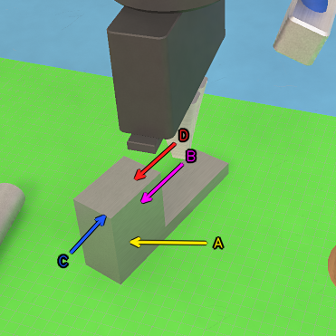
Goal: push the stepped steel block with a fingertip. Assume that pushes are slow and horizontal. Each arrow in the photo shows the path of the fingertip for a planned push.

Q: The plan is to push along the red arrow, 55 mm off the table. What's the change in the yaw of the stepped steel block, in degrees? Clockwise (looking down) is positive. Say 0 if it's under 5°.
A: 0
